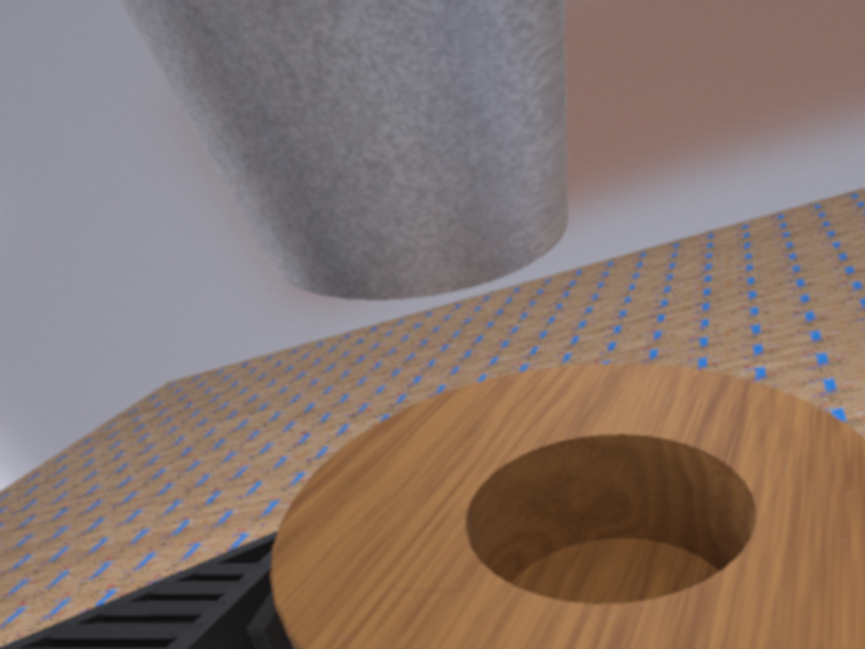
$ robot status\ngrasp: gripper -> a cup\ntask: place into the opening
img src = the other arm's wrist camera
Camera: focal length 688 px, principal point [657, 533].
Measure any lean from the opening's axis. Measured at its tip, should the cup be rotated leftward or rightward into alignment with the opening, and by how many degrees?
Leftward, 2.9°

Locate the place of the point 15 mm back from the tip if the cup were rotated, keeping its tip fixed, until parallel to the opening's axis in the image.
[389, 62]

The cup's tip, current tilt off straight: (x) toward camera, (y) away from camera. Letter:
y

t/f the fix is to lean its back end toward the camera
false

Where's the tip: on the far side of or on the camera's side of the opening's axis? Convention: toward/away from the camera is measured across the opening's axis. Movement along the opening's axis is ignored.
far side

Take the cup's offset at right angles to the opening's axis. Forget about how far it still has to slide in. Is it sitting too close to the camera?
No

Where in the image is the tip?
[422, 228]

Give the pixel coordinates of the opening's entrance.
[612, 505]

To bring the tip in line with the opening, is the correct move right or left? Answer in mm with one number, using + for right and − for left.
17.9

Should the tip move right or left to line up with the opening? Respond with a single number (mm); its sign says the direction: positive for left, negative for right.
-17.9

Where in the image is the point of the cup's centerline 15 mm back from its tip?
[379, 66]

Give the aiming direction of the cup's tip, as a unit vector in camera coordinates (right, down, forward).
[0.02, 0.69, 0.73]

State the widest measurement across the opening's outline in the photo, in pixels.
290 px

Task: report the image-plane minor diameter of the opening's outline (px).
168 px

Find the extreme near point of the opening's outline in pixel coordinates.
[638, 601]
